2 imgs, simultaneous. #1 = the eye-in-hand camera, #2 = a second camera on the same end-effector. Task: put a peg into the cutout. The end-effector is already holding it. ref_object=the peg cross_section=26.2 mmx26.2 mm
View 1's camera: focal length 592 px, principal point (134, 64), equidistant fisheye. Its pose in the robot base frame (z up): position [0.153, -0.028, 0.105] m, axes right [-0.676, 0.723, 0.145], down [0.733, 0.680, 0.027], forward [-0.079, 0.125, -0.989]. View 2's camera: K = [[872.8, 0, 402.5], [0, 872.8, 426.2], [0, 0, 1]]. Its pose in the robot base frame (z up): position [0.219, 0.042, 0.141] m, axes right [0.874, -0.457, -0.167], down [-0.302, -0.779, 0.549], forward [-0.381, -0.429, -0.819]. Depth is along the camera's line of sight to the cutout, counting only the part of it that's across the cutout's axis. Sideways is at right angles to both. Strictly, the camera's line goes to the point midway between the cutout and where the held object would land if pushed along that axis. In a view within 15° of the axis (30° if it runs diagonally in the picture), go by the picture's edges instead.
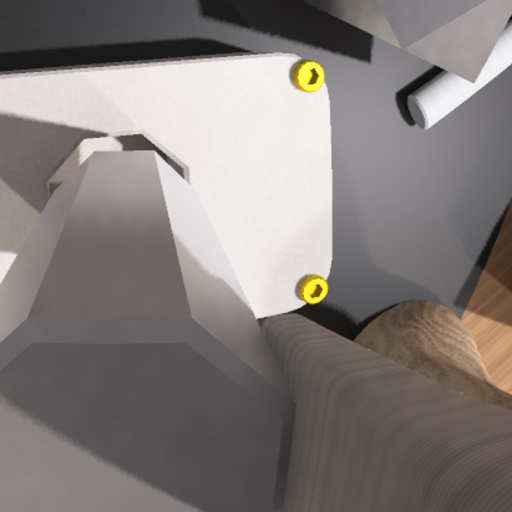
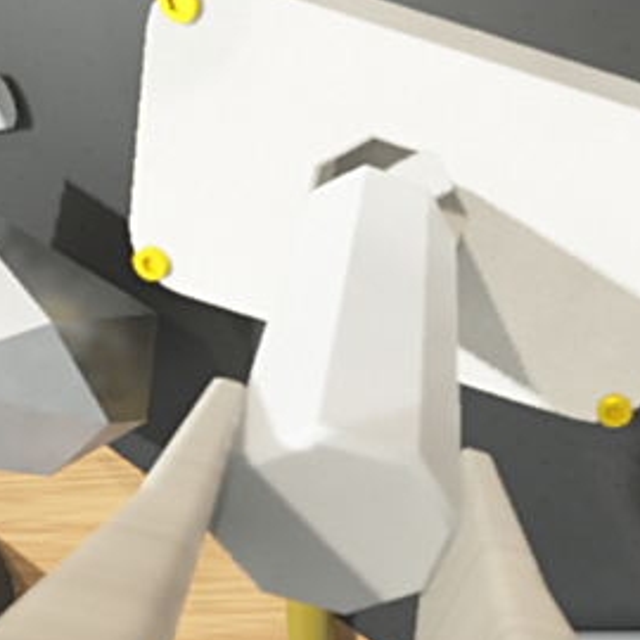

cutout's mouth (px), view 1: (119, 204)
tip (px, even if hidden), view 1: (125, 218)
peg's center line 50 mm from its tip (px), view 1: (119, 341)
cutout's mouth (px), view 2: (384, 221)
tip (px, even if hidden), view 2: (374, 242)
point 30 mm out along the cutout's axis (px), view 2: (349, 290)
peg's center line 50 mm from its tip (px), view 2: (349, 410)
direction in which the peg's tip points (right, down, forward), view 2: [0.04, -0.60, 0.80]
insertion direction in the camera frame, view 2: [0.17, -0.55, 0.82]
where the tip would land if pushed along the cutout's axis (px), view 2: (384, 222)
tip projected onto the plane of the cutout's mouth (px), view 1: (118, 204)

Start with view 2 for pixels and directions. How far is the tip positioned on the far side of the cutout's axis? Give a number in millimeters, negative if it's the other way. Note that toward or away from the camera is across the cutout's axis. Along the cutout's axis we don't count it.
0.0

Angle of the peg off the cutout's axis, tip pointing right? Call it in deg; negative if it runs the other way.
-8.2

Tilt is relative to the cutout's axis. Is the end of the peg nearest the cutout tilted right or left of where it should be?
left

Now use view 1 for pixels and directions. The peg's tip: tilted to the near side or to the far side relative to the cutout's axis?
far side

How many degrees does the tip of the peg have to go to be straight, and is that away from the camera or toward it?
4.0°, toward the camera
